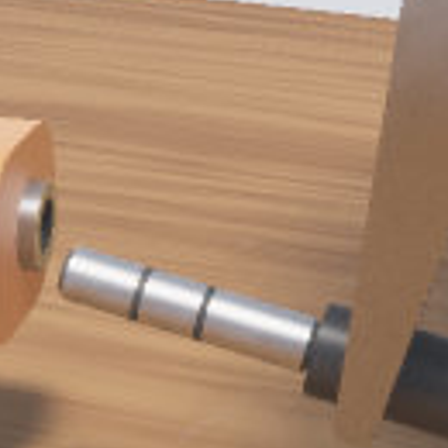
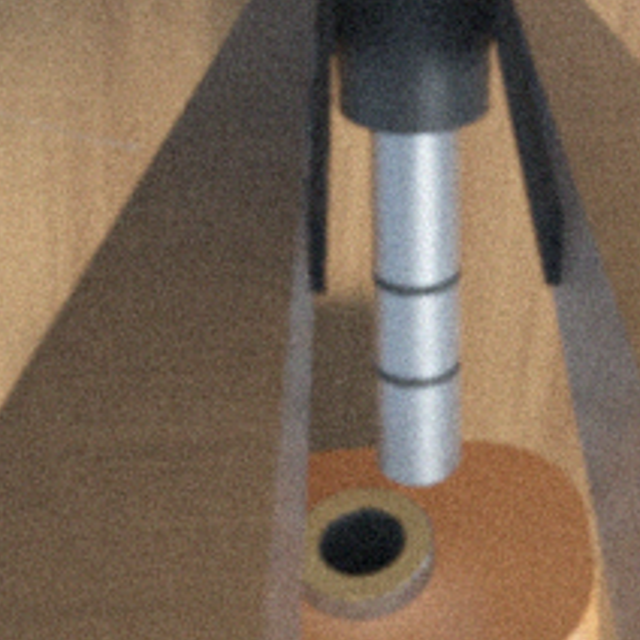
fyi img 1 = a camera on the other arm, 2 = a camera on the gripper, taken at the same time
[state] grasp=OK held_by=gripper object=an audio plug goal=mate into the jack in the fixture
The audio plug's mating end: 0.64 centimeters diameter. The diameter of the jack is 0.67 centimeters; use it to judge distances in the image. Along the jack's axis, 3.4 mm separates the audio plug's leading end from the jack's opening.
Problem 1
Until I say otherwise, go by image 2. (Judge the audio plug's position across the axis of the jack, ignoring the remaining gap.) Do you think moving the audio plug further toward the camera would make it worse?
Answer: No

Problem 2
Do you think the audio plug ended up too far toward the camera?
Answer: No

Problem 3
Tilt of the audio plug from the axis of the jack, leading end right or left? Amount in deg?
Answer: left, 5°

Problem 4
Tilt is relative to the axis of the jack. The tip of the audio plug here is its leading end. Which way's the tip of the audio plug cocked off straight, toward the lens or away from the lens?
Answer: Toward

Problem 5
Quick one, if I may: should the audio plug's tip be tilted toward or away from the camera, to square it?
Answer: Away

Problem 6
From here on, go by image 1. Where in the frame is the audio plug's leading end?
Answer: (64, 270)

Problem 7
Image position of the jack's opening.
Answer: (46, 225)

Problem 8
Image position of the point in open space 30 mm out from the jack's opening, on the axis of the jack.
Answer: (303, 251)

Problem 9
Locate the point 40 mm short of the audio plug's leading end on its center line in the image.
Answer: (403, 374)

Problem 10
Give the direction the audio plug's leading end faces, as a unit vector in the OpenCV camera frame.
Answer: [-0.94, -0.28, 0.18]

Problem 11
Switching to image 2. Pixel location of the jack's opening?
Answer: (362, 541)

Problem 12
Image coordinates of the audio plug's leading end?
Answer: (418, 468)

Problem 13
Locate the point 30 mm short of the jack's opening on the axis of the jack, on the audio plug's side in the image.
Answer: (319, 222)

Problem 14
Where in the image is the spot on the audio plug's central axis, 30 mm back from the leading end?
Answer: (414, 103)

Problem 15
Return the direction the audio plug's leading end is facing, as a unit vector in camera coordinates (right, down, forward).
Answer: [0.00, 0.94, 0.34]

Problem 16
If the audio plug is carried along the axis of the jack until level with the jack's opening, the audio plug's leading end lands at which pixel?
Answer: (421, 499)

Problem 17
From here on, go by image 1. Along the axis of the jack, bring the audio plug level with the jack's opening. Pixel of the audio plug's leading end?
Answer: (35, 267)

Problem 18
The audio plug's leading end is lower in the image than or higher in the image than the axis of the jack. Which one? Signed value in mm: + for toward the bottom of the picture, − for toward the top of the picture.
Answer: 4.9

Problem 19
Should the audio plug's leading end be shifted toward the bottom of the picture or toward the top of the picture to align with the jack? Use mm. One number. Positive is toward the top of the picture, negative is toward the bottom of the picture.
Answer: 4.9
